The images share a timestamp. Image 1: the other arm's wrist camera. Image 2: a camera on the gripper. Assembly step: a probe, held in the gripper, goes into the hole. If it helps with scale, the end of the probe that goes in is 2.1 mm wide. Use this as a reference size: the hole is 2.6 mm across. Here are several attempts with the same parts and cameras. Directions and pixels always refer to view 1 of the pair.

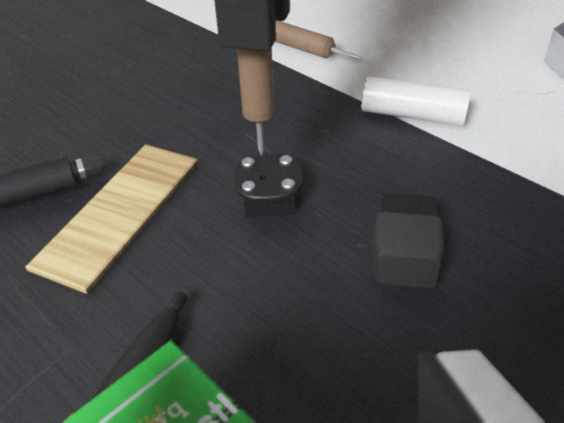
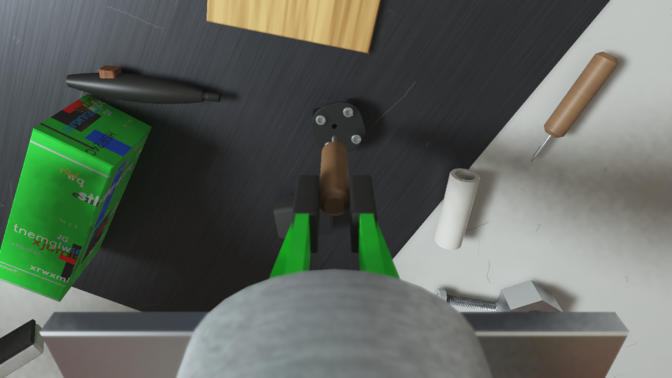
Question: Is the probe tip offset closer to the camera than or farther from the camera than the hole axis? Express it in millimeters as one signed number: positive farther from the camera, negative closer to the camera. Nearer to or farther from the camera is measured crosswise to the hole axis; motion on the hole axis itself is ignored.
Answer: 0.0

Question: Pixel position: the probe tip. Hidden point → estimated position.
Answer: [261, 155]

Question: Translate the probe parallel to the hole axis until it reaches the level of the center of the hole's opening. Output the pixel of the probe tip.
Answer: [263, 177]

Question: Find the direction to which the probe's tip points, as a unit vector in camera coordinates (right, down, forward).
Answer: [0.03, 0.72, 0.70]

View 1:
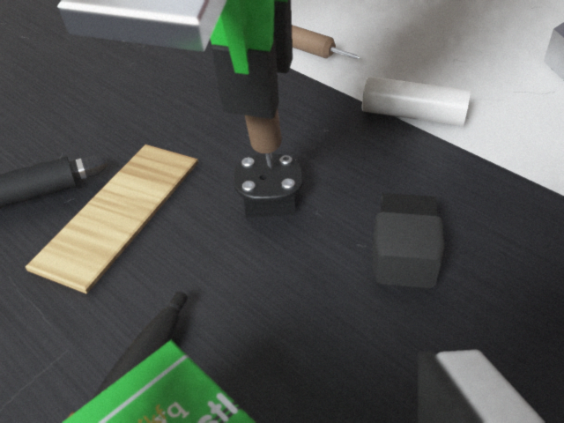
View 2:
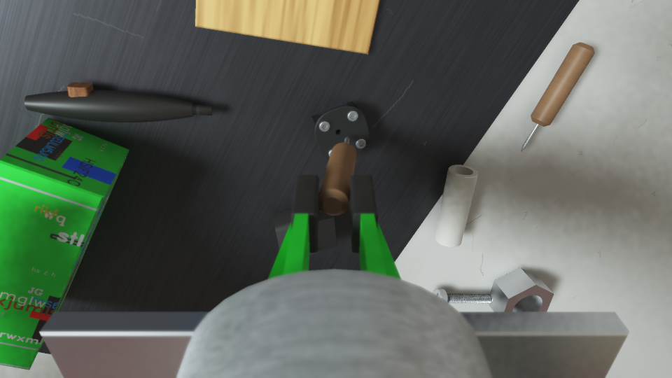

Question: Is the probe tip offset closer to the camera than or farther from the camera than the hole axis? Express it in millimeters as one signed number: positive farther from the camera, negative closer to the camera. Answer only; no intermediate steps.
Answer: 3.3

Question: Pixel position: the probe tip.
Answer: [271, 168]

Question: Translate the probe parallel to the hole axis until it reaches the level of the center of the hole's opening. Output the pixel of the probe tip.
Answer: [271, 171]

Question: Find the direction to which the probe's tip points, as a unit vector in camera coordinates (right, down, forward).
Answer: [0.08, 0.46, 0.89]

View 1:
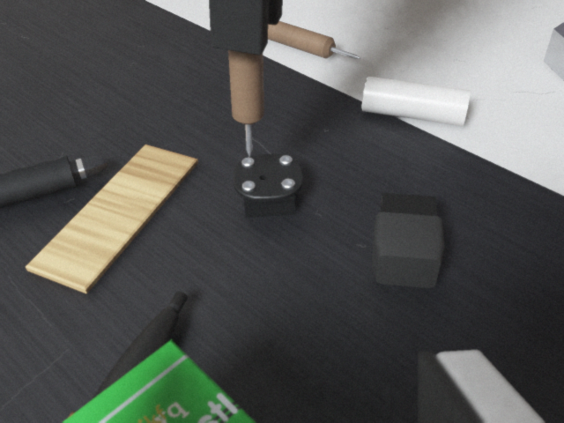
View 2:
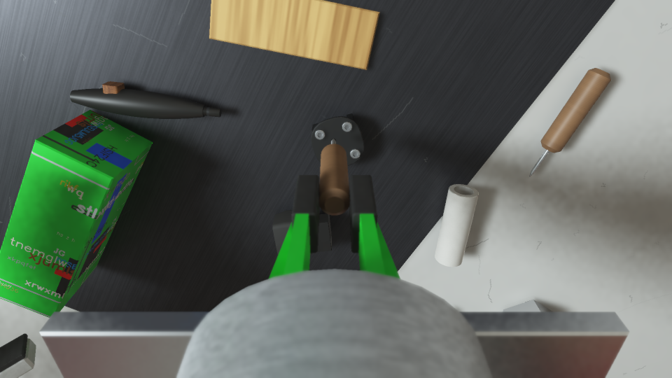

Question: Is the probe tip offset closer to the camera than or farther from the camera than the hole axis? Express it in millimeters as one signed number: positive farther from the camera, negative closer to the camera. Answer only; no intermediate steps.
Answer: 1.3

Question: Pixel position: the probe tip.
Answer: [249, 156]

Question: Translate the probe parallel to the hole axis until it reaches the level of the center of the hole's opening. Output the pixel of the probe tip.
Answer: [251, 176]

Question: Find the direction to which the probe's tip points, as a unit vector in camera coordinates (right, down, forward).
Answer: [-0.01, 0.72, 0.70]
